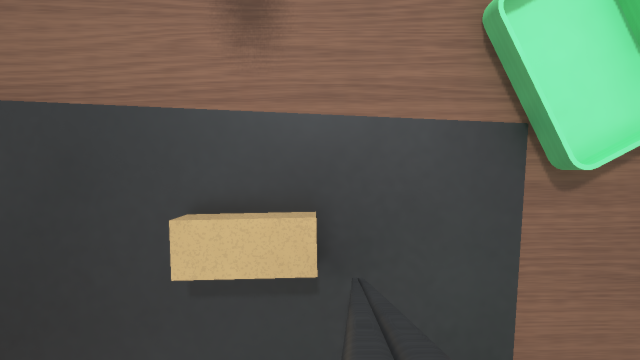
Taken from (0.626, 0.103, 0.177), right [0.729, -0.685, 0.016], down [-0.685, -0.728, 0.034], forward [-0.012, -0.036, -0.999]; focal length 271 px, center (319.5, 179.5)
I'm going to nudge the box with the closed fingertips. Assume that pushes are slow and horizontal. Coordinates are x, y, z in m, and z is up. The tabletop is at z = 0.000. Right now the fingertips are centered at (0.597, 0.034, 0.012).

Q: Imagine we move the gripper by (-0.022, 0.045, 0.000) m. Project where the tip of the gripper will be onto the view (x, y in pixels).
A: (281, 255)

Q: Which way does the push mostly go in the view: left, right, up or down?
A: left

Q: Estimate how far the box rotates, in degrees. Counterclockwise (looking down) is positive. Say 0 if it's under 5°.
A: 0

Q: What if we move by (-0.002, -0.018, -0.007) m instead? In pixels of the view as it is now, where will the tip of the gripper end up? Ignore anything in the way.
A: (372, 301)

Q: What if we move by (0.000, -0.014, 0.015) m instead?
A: (378, 313)

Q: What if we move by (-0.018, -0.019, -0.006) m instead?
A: (355, 320)
